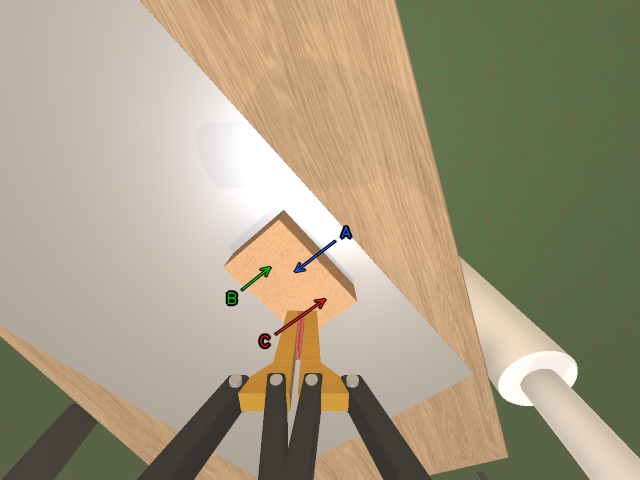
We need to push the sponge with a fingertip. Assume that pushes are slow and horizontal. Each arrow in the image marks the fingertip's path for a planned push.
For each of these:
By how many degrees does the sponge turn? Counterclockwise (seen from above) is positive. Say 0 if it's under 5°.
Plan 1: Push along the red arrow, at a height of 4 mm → 30
